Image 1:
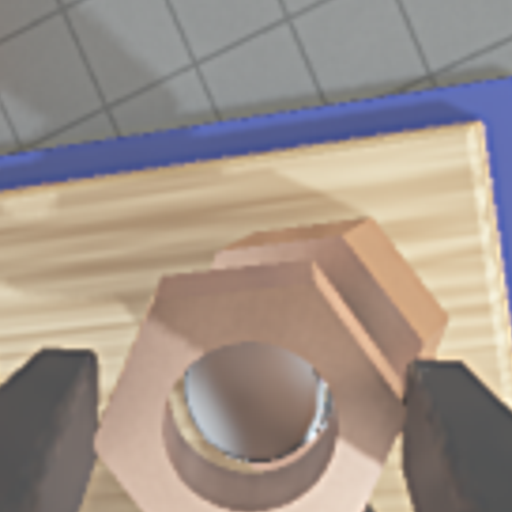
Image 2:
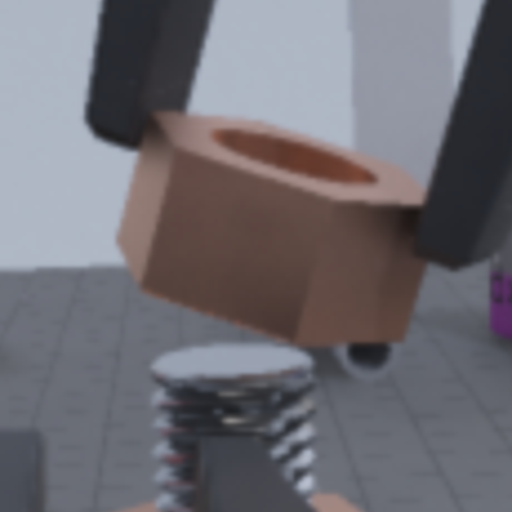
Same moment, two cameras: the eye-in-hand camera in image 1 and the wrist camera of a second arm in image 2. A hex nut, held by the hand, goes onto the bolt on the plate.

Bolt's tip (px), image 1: (251,392)
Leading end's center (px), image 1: (251,393)
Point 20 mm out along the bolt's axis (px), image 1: (184,445)
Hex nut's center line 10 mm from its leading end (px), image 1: (250,418)
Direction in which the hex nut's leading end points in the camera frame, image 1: [-0.01, -0.24, 0.97]
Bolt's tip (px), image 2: (232,359)
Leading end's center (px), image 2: (256,292)
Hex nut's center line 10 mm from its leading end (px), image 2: (284,193)
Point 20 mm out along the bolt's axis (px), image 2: (224,149)
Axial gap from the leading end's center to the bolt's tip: 6 mm
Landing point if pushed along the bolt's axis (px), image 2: (258,357)
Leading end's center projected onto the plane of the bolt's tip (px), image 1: (270,378)
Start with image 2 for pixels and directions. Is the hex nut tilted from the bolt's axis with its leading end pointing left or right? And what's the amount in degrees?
16.8 degrees left
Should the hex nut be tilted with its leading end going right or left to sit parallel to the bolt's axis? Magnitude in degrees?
16.8 degrees right
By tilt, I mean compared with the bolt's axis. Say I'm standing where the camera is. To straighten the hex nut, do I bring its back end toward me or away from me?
Away
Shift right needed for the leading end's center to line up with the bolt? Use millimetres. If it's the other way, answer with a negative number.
-2
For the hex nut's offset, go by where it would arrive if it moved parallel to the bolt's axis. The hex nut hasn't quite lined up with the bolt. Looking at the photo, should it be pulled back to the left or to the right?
It should be pulled back to the left.
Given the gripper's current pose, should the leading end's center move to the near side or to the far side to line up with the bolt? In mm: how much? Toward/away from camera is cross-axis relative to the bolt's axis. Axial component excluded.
1 mm to the near side
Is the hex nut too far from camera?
Yes
